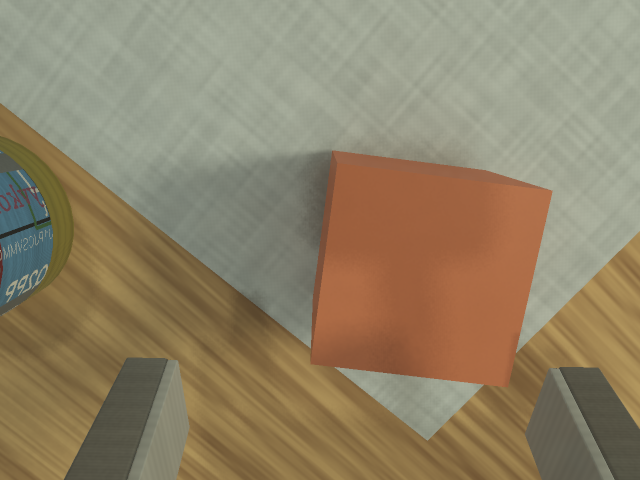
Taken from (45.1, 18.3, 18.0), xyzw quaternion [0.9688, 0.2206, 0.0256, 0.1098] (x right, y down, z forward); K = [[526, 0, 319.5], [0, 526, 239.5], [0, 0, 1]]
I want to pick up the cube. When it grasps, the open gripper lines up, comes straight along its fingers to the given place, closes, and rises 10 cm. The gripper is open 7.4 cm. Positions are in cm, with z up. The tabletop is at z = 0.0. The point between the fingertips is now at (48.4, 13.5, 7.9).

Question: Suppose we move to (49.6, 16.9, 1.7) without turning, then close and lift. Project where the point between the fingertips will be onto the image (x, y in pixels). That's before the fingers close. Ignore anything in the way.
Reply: (428, 223)

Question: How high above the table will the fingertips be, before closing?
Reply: 1.7 cm

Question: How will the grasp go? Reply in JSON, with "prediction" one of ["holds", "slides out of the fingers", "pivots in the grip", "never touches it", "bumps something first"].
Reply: {"prediction": "holds"}

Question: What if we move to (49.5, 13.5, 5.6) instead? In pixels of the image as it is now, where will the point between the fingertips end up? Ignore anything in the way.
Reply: (391, 368)

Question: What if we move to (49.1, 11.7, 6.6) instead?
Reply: (351, 438)
